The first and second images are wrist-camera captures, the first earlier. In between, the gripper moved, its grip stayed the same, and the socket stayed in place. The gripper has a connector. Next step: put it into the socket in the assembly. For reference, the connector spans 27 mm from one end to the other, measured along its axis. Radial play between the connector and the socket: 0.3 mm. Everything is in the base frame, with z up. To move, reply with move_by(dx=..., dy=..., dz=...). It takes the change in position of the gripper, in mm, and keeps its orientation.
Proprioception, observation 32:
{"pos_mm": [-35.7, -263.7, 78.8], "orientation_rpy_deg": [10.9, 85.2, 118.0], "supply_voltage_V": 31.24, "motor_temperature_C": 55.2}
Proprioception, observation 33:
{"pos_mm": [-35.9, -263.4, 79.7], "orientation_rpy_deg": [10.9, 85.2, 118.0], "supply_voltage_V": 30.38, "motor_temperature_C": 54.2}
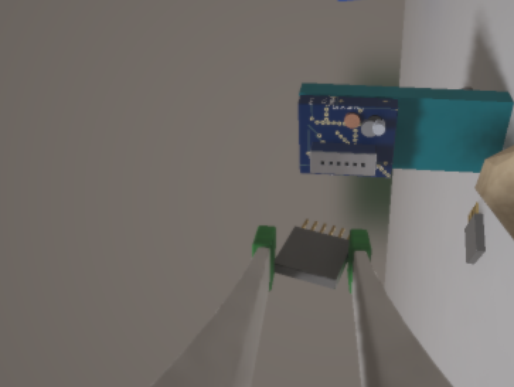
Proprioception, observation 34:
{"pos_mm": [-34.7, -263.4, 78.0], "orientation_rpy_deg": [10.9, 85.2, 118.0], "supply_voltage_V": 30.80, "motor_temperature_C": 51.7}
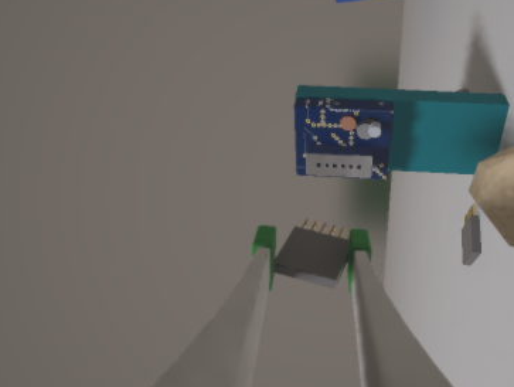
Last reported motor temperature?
51.7 C

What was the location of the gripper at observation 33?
[-35.9, -263.4, 79.7]
